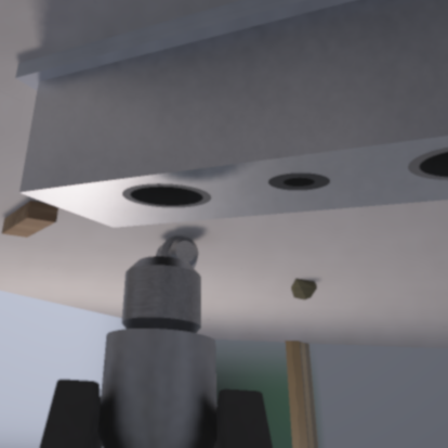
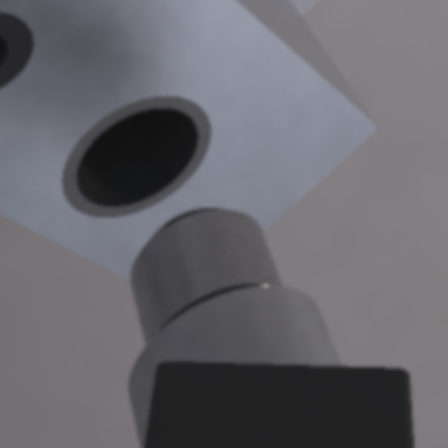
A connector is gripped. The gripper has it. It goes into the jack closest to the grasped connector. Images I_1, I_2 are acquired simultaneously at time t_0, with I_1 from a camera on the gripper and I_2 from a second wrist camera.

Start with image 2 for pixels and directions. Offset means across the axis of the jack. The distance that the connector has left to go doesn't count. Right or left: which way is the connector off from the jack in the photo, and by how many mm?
Right, 1.8 mm
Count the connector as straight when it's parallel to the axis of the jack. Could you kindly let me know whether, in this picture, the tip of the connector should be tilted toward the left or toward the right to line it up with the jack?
The tip should be tilted toward the left.
